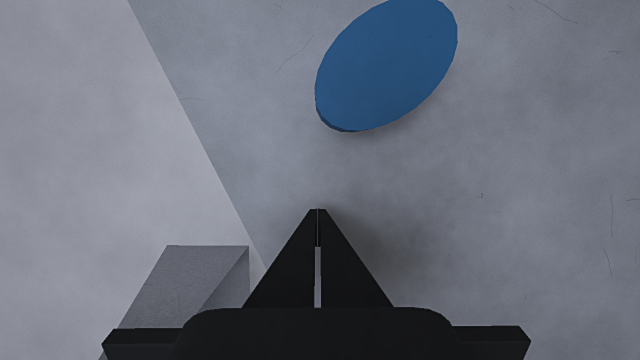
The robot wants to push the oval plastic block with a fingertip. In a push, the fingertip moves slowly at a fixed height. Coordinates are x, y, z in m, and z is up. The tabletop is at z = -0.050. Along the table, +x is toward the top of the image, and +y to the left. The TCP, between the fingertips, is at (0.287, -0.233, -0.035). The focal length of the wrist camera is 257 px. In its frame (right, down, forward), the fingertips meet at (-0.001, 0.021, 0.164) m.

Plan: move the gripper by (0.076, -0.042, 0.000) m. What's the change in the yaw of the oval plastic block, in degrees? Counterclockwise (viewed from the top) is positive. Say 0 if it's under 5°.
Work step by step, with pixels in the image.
The push goes from (317, 212) to (388, 88).
In the image, it goes mostly up.
The center of mass is at (378, 73).
The push's line passes right of the center of mass.
Pushing up, right of the center of mass, turns it counterclockwise.
Answer: 8
